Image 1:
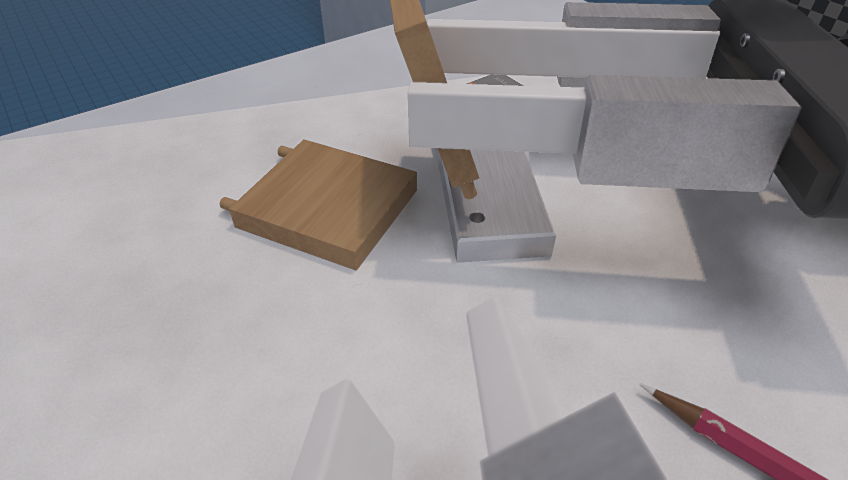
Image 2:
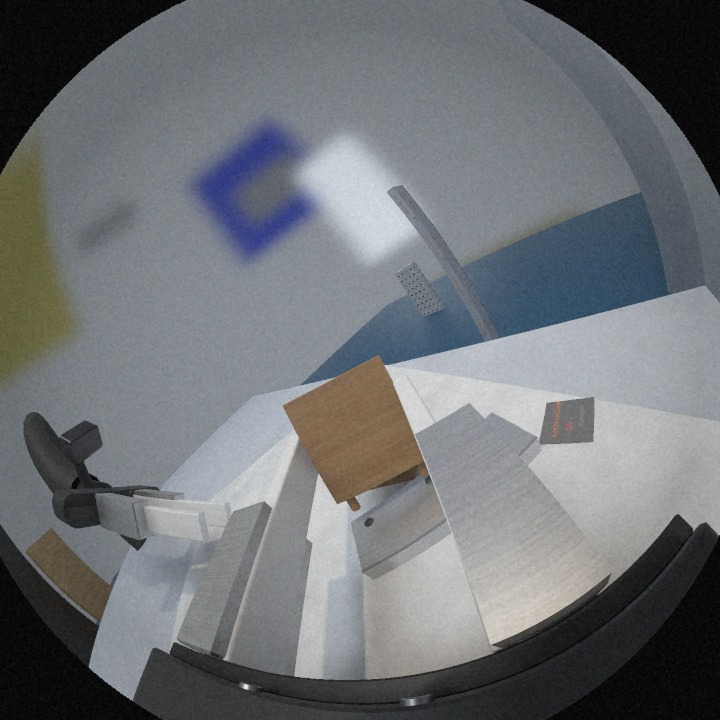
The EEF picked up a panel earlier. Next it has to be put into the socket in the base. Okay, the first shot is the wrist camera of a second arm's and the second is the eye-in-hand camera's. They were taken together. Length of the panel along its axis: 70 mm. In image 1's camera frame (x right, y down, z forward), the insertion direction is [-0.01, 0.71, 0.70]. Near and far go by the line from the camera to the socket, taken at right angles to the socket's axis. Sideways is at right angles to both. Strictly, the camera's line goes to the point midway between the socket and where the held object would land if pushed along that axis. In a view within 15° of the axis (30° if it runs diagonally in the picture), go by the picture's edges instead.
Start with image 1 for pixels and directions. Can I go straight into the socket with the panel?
Not yet. Swing the panel's rear end 20° right and 7° towards the camera, pivoting on its leading end. Move the panel 2.7 mm right and 0.5 mm away from the camera. Then guide it straight in.
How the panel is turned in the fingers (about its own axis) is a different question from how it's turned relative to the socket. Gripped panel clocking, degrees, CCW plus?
+11°
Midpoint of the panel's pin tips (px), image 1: [463, 171]
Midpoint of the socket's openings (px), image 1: [469, 184]
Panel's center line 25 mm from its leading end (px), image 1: [445, 119]
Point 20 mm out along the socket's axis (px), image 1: [472, 146]
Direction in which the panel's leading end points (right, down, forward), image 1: [0.33, 0.77, 0.55]
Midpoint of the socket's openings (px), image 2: [399, 502]
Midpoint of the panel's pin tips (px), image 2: [391, 492]
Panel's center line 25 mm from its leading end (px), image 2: [370, 456]
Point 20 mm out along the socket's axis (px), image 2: [379, 483]
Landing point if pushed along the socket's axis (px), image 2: [397, 499]
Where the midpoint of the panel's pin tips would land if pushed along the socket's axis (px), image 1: [463, 184]
